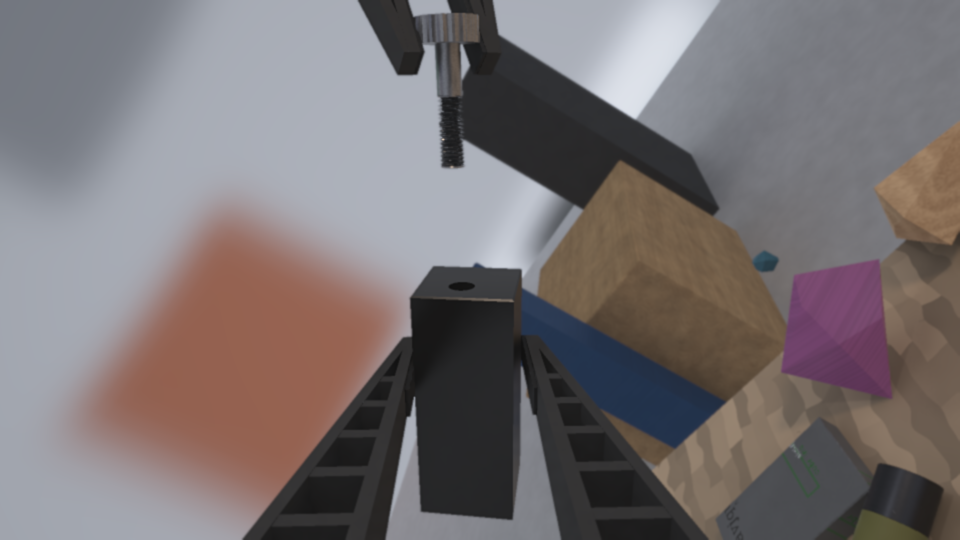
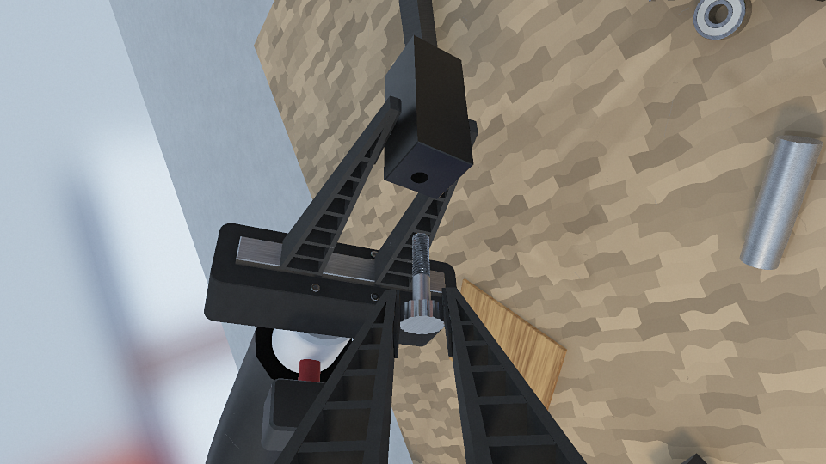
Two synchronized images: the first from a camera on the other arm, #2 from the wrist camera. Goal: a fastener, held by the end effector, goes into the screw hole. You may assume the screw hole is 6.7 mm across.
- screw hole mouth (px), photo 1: (461, 286)
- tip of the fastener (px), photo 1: (452, 166)
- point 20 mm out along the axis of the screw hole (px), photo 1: (459, 207)
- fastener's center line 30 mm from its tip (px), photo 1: (446, 31)
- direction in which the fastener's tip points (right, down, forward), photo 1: [0.03, 0.95, 0.31]
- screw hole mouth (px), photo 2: (419, 177)
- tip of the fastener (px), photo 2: (420, 237)
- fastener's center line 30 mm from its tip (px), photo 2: (421, 316)
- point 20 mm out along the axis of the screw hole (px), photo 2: (421, 220)
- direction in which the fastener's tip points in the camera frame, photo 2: [-0.01, -0.83, 0.56]
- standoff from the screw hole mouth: 29.3 mm
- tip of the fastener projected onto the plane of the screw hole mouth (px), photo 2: (418, 173)
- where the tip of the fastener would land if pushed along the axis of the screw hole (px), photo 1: (455, 283)

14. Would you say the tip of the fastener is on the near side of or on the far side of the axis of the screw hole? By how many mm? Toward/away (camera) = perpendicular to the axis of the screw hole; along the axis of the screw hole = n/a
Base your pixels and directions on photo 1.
far side, 2.4 mm

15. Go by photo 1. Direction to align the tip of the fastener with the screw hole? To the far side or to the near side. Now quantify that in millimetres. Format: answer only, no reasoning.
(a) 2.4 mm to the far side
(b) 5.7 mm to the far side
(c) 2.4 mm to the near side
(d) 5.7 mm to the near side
c

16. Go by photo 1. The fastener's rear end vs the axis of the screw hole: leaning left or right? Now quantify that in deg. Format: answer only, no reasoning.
left, 1°

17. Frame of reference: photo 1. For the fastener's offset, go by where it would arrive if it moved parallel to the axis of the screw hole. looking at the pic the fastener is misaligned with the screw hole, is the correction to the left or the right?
to the right

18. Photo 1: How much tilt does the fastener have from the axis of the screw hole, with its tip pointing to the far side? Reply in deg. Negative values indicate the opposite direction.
0
